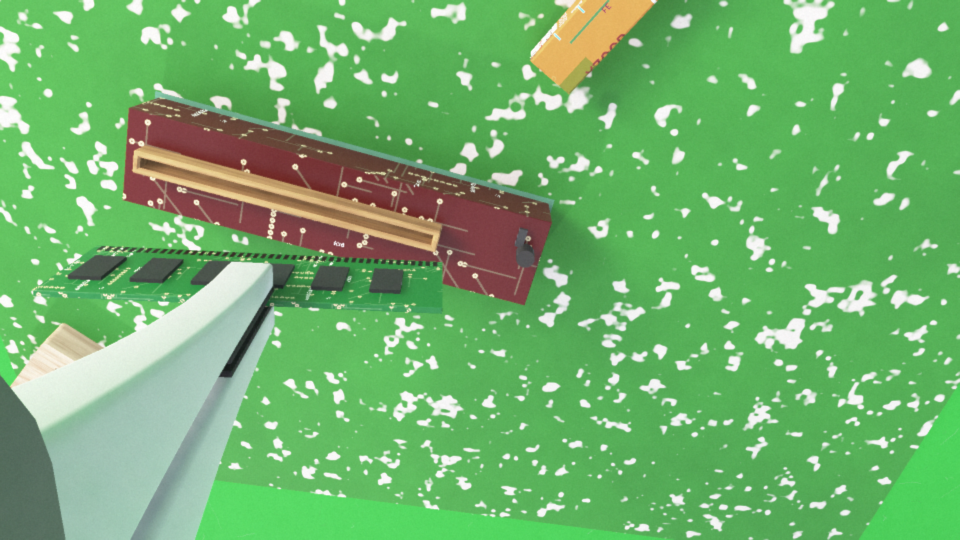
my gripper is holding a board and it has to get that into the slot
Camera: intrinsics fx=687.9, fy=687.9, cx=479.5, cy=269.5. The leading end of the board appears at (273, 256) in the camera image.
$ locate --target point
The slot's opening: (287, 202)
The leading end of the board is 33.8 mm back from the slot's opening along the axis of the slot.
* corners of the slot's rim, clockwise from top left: (141, 158), (431, 235), (428, 245), (140, 168)
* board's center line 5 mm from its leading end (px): (268, 262)
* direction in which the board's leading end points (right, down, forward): [-0.05, -0.35, 0.93]
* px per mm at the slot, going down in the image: 3.1
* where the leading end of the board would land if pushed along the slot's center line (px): (306, 216)

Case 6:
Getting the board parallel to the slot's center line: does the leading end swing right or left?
right

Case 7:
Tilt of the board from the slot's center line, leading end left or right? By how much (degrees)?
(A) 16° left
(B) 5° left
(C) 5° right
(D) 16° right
B

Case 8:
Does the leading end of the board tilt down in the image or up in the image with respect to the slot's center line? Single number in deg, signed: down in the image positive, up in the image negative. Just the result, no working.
2

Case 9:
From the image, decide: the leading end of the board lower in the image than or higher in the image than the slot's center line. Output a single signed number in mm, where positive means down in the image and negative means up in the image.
4.6

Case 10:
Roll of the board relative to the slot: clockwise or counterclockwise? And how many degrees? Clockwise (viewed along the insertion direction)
counterclockwise, 11°

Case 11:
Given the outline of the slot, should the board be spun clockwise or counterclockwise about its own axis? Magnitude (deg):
clockwise, 11°
